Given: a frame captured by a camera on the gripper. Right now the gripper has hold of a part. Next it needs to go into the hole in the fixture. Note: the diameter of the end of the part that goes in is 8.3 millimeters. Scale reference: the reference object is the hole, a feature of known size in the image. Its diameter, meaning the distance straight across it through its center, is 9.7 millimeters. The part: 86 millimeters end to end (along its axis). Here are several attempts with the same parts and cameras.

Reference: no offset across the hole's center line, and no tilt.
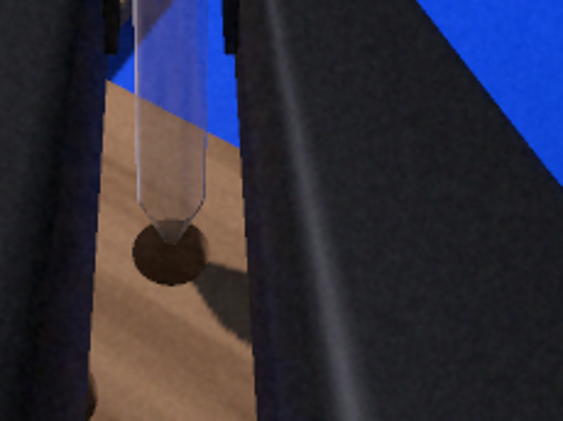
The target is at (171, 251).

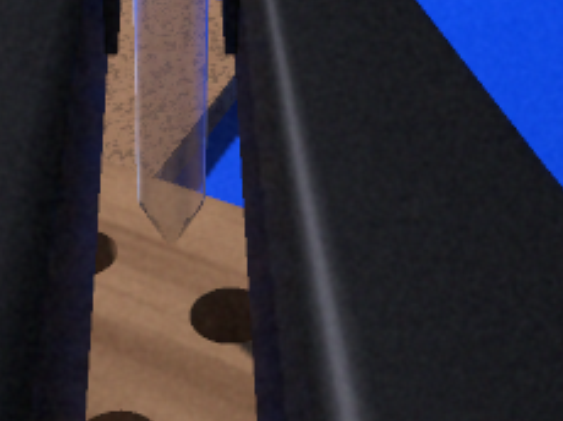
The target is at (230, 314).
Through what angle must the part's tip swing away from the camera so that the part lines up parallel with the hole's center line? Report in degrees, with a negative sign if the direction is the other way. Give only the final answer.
-15.7
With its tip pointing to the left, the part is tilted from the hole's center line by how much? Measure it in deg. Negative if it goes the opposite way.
2.5
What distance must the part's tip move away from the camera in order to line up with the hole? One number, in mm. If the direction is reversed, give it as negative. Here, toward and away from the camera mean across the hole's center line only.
-7.1
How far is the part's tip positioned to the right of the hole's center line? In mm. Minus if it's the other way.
-6.7
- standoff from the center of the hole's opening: 5.6 mm

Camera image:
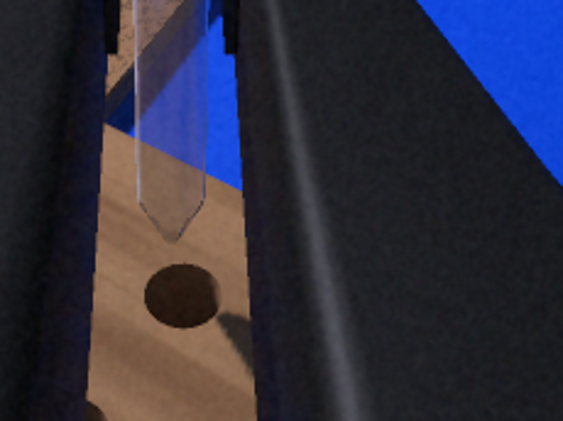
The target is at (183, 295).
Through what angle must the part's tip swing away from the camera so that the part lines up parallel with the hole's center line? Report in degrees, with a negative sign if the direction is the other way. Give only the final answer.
-4.8
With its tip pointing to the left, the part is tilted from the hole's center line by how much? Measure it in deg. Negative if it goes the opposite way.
0.2
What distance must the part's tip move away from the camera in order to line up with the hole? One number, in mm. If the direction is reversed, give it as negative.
-1.9
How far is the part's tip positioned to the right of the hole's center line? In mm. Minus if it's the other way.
-1.5
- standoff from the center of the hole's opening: 7.4 mm

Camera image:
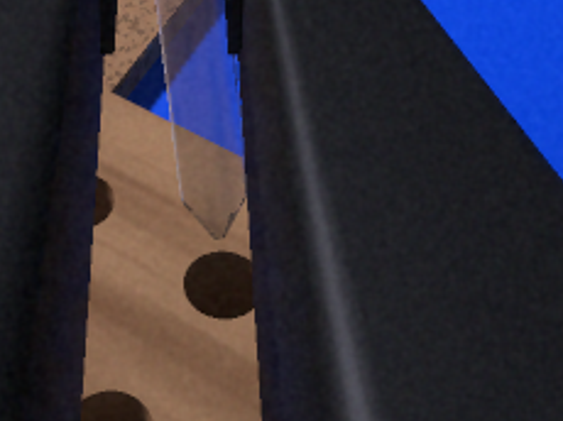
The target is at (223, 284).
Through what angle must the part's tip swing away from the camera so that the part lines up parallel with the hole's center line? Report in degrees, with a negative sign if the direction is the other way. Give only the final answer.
-3.7
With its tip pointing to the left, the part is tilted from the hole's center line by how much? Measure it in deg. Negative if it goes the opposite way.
-5.2
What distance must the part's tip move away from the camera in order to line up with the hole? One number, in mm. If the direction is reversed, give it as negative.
-4.9
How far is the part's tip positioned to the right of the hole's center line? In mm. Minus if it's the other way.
-0.7
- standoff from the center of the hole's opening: 3.0 mm

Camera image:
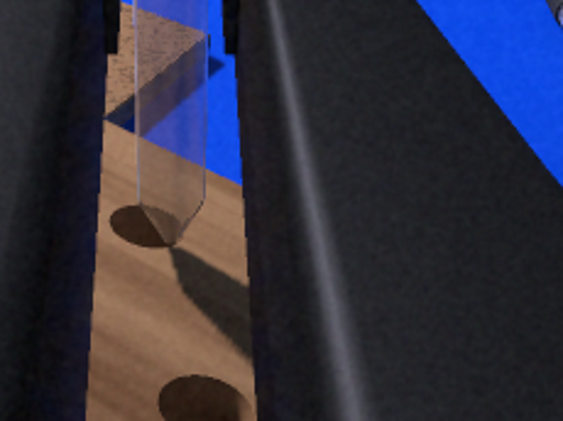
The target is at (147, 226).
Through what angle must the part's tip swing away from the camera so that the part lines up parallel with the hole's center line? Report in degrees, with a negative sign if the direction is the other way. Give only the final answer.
-20.7
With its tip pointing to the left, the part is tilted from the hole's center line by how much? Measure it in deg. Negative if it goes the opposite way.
-7.3
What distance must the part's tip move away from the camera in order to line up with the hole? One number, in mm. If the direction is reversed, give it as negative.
3.3
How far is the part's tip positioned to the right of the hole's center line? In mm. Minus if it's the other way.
3.2
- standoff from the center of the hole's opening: 1.1 mm

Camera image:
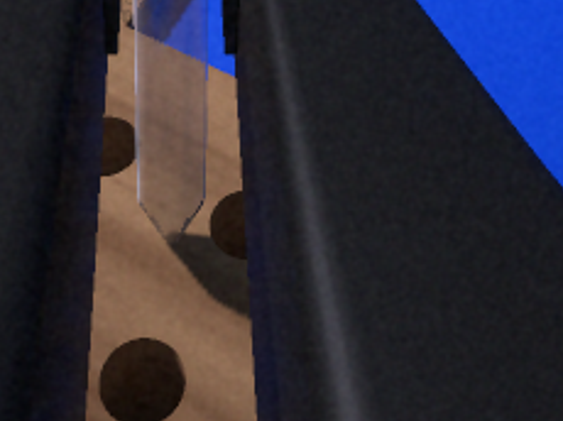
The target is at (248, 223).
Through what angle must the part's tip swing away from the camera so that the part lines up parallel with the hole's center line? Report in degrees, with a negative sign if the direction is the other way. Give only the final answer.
4.9
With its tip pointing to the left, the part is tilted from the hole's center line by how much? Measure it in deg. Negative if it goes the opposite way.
5.0
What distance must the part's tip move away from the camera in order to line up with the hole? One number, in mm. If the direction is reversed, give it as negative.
0.8
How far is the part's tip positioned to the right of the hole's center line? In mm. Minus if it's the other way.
-9.7
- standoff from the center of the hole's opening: 0.3 mm

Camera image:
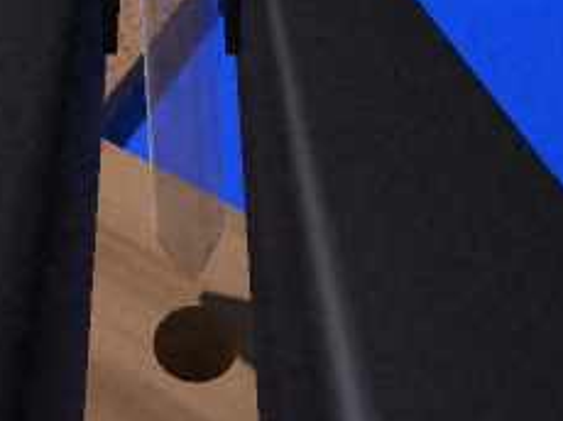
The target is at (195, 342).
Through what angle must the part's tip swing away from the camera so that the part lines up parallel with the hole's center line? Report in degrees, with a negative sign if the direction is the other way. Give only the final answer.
3.2
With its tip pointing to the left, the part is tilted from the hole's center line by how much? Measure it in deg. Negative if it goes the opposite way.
-1.2
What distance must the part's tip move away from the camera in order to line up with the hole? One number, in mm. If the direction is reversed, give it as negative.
-7.2
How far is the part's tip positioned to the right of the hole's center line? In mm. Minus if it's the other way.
-0.5
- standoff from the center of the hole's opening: 2.2 mm
